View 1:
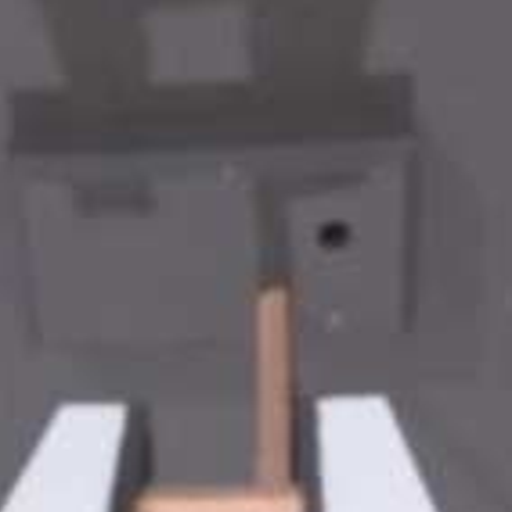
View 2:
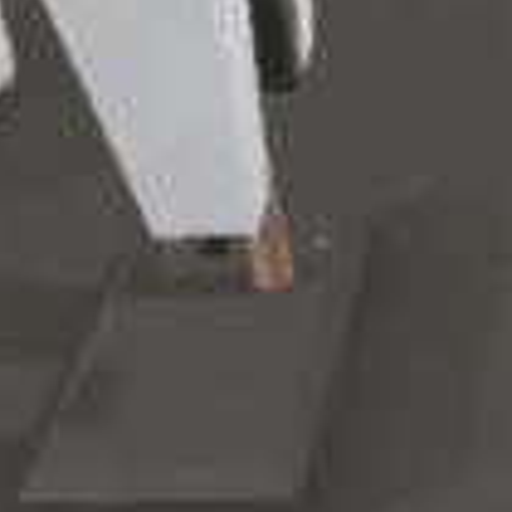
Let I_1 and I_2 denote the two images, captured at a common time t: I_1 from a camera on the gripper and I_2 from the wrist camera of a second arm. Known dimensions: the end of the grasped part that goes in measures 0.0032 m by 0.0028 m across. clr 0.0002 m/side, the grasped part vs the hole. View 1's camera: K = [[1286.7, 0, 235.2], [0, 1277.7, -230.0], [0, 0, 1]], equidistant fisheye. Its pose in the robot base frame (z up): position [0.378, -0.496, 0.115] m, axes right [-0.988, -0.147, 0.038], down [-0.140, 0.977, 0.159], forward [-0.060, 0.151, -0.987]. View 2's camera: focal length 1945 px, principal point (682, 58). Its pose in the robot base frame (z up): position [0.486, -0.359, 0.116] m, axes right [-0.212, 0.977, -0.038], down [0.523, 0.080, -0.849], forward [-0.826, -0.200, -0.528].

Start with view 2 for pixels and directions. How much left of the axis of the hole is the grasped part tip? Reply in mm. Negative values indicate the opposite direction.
-4.6
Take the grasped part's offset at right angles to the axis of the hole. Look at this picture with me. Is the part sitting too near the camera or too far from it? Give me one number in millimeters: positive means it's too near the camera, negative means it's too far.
+7.6 mm
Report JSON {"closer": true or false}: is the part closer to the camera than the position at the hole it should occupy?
{"closer": true}
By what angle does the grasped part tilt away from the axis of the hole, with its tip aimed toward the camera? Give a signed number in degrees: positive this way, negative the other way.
-3
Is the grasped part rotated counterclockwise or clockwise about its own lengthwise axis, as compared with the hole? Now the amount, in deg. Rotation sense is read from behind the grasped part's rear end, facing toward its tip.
Unclear from this view: somewhere between 4° clockwise and 26° counterclockwise. I'd look again from closer, or from another side.
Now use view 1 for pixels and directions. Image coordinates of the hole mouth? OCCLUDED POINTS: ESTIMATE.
(335, 236)
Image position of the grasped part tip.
(277, 300)
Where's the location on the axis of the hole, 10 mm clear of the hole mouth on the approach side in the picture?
(347, 290)
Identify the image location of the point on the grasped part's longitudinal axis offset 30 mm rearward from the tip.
(279, 499)
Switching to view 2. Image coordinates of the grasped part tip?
(275, 280)
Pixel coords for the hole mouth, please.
(215, 244)
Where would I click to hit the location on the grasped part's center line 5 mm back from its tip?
(266, 238)
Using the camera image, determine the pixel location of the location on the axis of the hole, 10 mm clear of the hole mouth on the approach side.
(197, 155)
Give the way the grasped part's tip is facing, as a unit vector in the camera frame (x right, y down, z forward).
[0.04, 0.82, 0.58]
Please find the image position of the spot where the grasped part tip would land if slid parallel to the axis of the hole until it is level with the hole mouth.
(276, 282)
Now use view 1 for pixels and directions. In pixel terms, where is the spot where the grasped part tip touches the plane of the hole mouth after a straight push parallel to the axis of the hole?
(276, 298)
